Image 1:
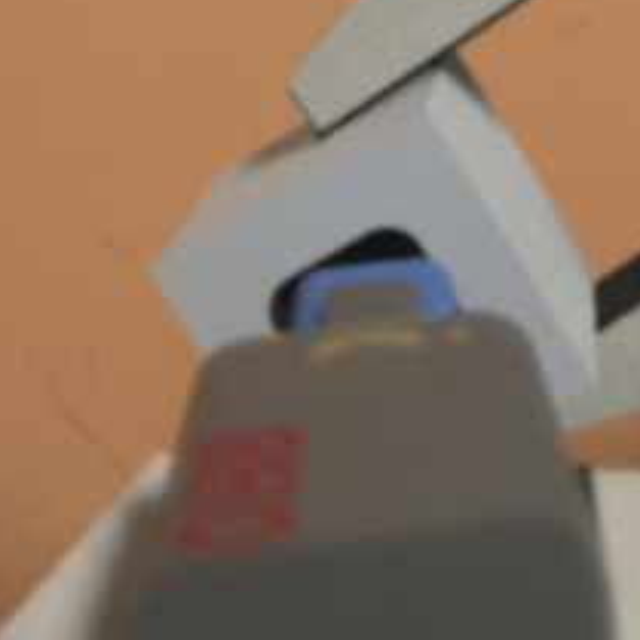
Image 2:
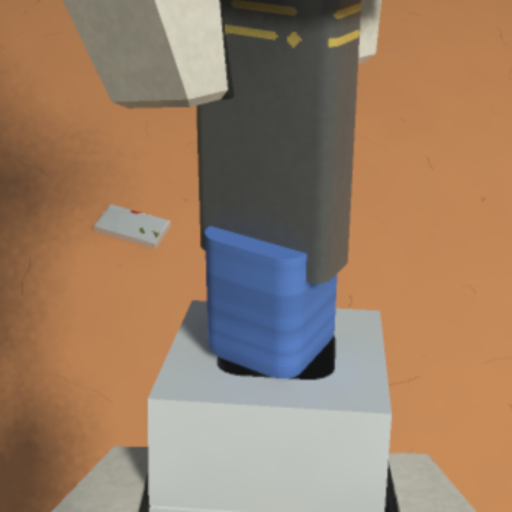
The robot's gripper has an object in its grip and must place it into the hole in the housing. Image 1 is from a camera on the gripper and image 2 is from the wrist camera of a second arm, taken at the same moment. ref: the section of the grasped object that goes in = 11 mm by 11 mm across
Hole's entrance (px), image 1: x=372, y=327
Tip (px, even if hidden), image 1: x=379, y=339
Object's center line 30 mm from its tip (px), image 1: x=387, y=527
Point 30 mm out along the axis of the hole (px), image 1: x=307, y=546
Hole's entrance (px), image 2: x=278, y=349
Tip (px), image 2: x=272, y=341
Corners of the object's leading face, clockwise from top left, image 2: x=203, y=351, x=256, y=305, x=338, y=331, x=290, y=383
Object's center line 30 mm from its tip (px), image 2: x=275, y=67
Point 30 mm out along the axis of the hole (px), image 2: x=287, y=69
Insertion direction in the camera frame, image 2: [-0.04, 0.97, 0.26]
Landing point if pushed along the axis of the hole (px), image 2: x=272, y=350
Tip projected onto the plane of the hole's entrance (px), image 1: x=380, y=333
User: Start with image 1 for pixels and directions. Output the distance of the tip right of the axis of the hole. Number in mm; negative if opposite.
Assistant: +0.7
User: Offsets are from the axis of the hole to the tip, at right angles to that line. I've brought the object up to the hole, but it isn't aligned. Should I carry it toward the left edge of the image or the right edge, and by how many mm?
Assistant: The left edge, 0.7 mm
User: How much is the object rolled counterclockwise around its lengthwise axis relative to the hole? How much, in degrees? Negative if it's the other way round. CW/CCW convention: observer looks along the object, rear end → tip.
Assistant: -26
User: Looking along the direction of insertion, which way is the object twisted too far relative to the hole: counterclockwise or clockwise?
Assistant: clockwise
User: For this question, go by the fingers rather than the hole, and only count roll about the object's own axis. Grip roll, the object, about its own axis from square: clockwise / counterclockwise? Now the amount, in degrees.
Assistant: Counterclockwise, 8 degrees
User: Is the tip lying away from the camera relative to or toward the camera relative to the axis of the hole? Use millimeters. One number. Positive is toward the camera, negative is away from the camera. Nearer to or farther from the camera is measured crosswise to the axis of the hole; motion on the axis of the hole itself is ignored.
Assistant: -0.2
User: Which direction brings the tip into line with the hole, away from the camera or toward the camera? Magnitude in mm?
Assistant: Toward, 0.2 mm
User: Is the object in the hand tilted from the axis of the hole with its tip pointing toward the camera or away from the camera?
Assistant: Away
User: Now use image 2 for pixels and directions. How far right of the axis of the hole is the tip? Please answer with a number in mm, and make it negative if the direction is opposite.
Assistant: -0.7
